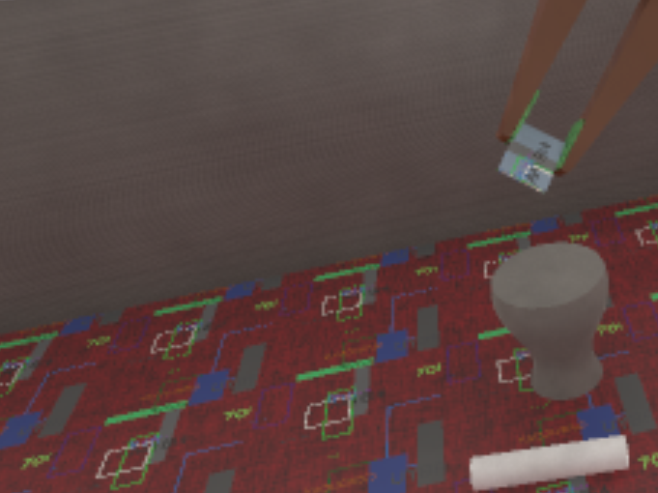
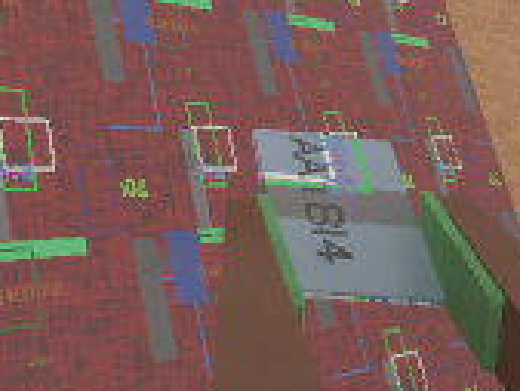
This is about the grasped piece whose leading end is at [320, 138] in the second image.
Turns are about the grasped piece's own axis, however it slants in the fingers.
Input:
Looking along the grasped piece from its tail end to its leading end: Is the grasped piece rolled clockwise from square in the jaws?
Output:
yes
